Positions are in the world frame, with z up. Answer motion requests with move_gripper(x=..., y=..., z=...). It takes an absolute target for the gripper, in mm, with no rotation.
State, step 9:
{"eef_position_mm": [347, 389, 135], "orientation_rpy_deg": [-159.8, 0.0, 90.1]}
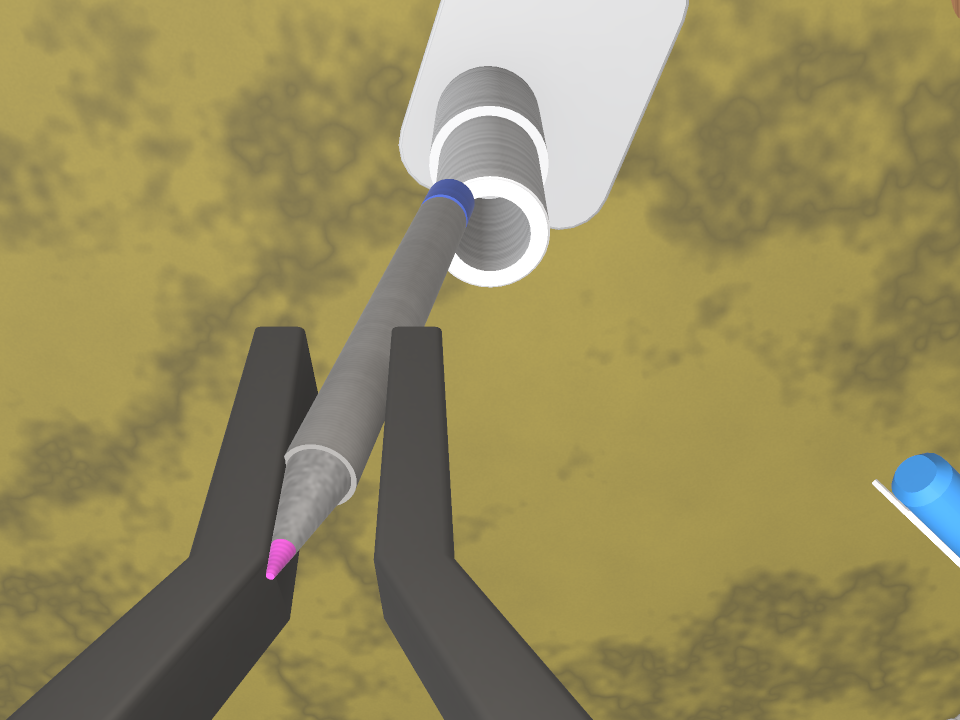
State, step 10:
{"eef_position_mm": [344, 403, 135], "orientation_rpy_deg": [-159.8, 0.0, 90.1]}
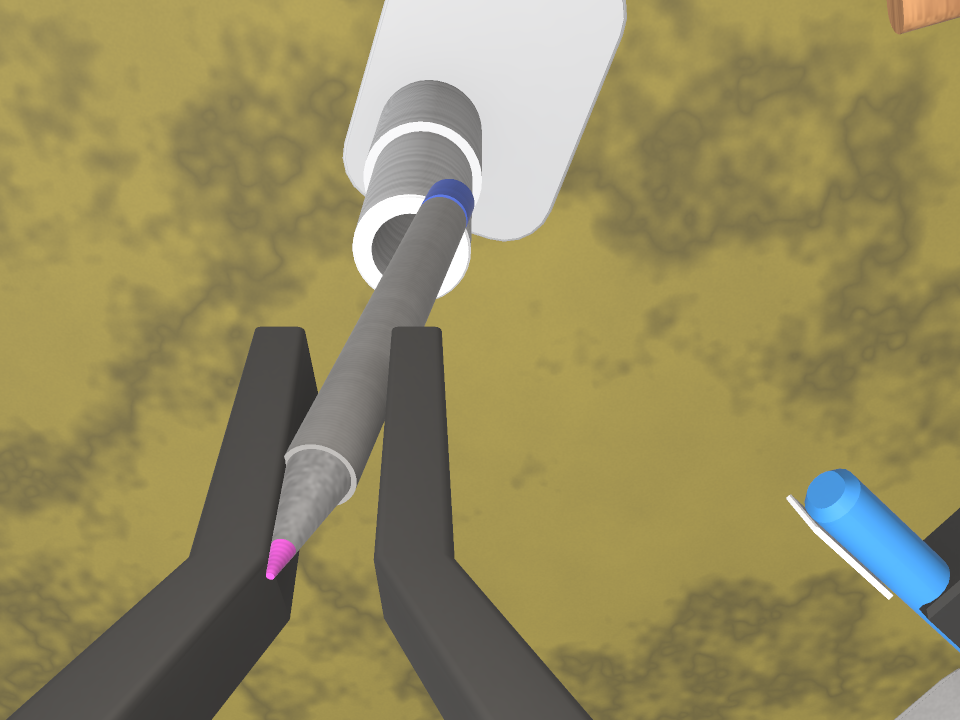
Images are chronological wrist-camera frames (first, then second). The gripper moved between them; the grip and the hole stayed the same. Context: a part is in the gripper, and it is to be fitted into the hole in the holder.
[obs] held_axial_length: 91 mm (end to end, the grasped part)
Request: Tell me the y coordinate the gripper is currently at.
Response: 403 mm
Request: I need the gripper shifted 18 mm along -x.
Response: move_gripper(x=326, y=403, z=135)
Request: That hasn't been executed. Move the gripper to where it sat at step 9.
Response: move_gripper(x=347, y=389, z=135)
